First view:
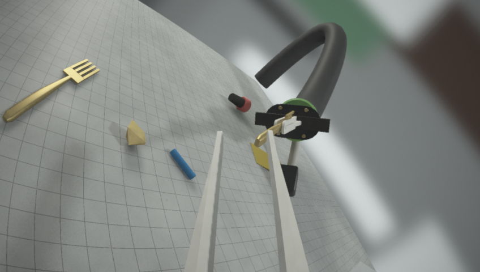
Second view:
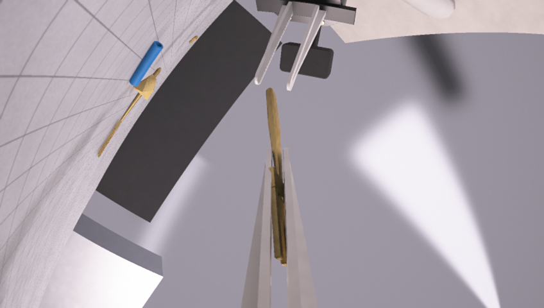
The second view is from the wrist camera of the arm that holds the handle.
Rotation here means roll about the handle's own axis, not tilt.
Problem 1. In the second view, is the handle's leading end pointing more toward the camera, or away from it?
away

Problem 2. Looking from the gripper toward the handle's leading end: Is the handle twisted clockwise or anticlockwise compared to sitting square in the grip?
anticlockwise
